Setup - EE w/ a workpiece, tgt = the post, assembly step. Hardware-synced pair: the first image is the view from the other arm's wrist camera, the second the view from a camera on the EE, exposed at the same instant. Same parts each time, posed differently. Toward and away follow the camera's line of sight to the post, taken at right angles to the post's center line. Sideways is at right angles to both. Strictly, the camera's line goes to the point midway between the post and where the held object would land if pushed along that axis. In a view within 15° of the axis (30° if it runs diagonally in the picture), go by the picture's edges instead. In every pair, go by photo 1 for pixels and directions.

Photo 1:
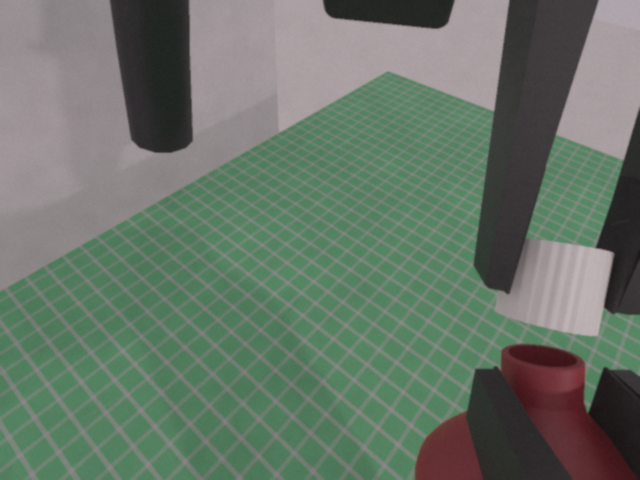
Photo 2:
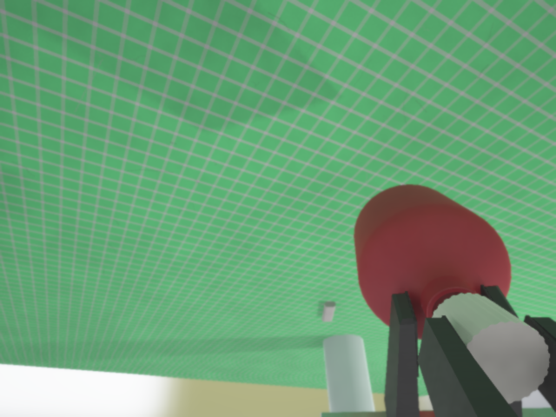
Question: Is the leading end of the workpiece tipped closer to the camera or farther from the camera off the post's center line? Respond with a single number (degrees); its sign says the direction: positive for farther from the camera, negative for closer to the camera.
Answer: -8
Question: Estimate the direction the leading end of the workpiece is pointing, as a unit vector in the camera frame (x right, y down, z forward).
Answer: [-0.18, 0.98, 0.03]

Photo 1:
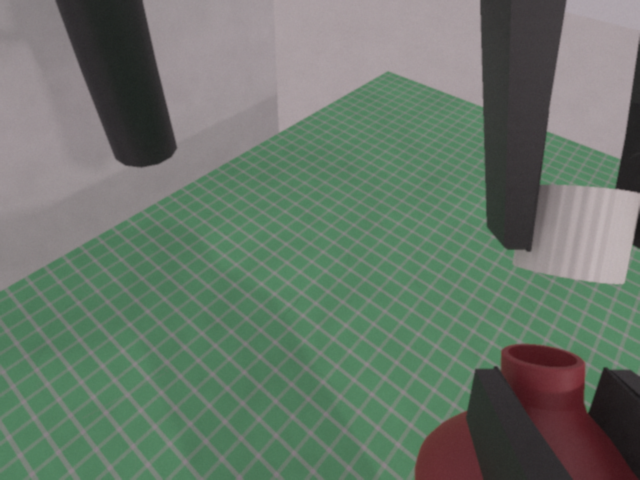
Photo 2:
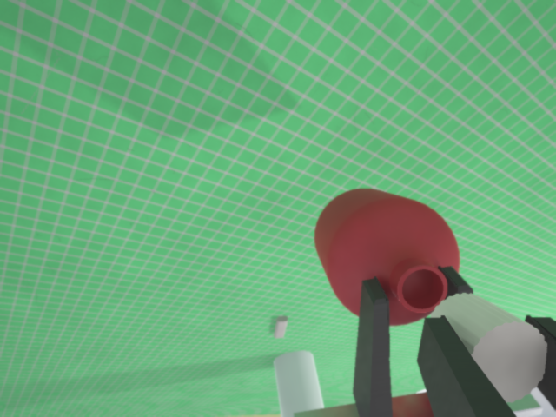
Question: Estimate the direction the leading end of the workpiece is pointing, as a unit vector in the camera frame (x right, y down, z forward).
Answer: [-0.12, 0.99, 0.10]

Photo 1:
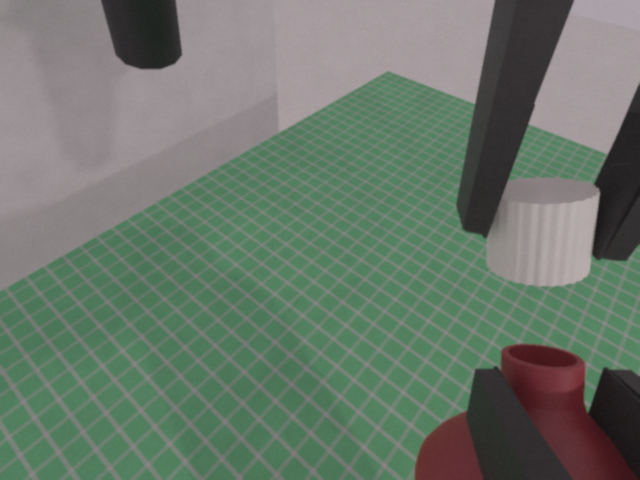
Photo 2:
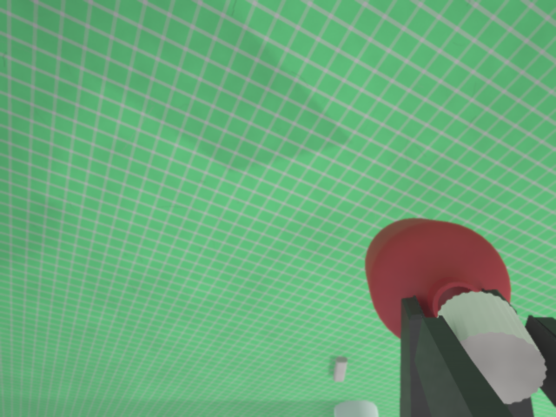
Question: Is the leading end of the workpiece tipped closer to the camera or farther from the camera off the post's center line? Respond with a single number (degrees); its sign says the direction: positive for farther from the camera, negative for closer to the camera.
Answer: 18
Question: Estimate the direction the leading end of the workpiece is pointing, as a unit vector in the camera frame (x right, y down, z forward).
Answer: [0.12, 0.92, 0.36]

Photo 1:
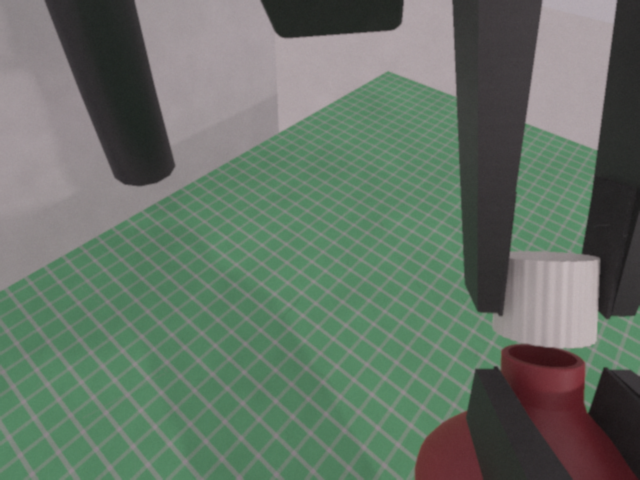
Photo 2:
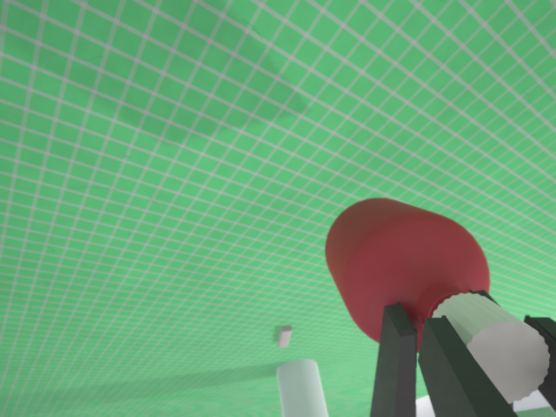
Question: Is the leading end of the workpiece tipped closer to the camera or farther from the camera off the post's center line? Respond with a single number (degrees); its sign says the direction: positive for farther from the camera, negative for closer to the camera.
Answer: 0
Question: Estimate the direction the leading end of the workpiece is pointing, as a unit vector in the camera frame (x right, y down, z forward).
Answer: [0.01, 1.00, 0.08]

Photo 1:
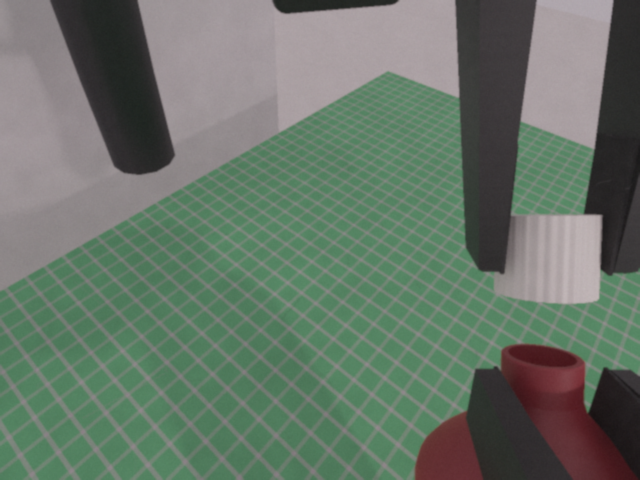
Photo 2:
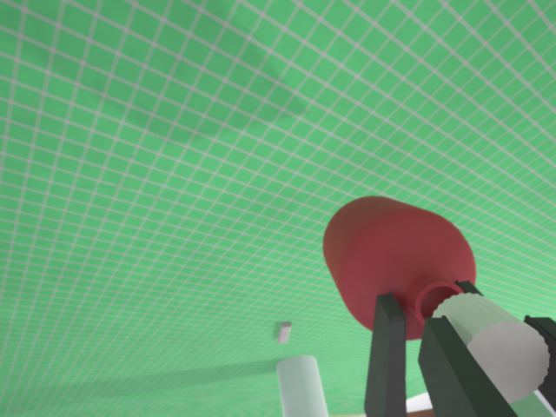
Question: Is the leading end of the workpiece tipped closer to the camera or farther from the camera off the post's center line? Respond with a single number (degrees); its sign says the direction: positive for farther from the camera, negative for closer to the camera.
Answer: 0
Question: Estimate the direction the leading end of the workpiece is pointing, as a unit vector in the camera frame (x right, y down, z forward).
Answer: [0.01, 1.00, 0.07]
